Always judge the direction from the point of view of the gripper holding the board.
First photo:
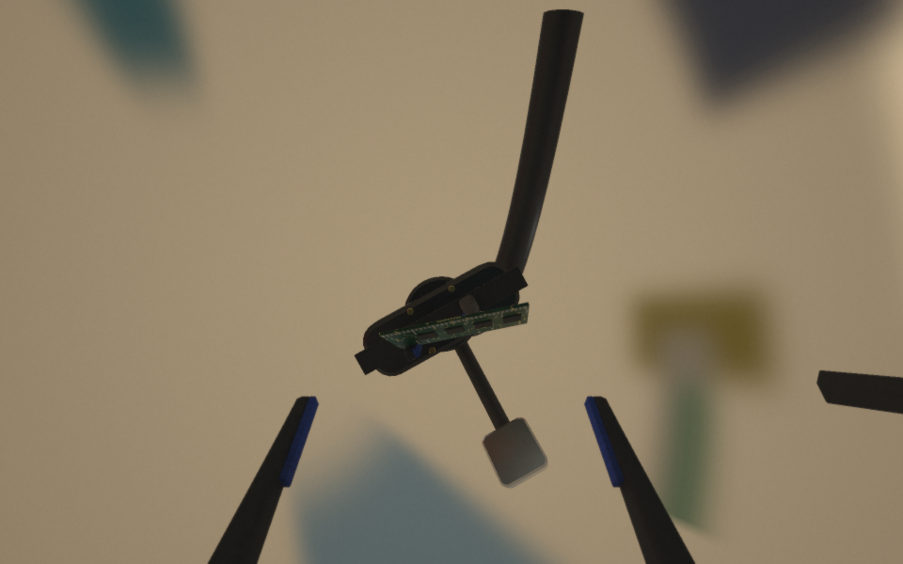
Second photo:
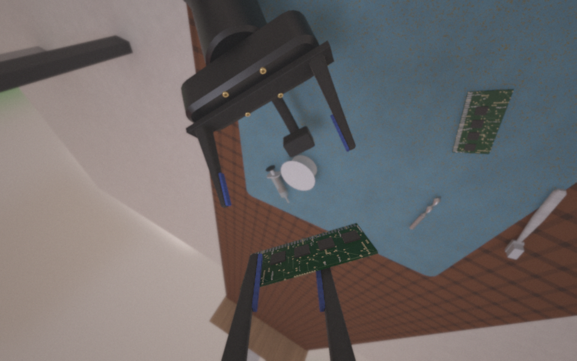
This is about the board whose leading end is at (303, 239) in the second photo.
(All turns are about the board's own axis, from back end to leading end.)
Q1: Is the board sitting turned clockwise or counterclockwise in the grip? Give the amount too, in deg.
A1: counterclockwise, 18°
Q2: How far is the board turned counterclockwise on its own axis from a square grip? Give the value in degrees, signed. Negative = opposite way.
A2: 18
